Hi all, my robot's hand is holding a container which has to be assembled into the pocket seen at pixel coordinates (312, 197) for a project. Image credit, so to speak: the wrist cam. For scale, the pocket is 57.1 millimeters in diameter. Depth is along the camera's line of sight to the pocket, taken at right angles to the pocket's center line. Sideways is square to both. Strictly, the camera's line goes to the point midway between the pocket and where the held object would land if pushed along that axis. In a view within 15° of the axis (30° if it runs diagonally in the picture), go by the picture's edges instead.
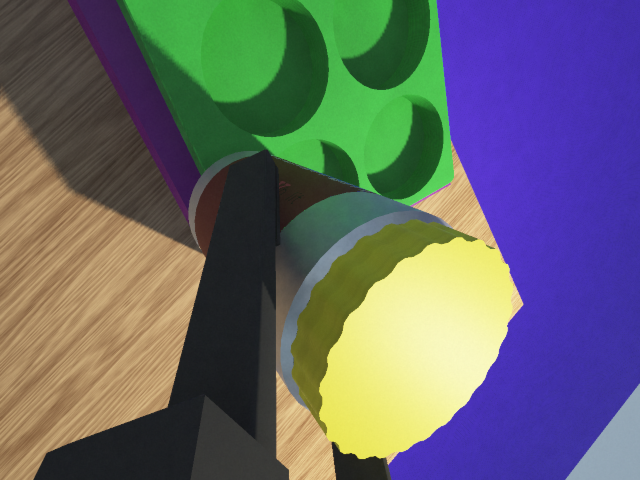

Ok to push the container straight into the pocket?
No. Move the container 21.4 mm up in the image and 27.1 mm away from the camera. Then slide it straight in.
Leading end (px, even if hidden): (249,211)
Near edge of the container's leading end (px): (200,184)
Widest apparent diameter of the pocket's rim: 113 px
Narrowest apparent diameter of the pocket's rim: 97 px
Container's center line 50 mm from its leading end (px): (296,248)
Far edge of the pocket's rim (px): (349,221)
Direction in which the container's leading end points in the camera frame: [-0.48, -0.34, 0.81]
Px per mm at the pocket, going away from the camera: 1.7
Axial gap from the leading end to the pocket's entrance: 3.2 mm
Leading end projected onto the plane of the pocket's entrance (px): (247,209)
